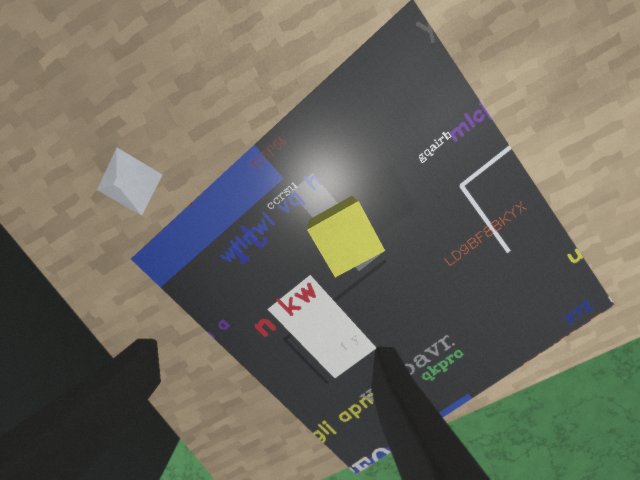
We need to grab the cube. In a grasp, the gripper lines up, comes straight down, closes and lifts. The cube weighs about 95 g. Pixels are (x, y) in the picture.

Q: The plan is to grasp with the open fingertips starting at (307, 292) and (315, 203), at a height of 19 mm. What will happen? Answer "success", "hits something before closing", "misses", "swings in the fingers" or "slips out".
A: slips out
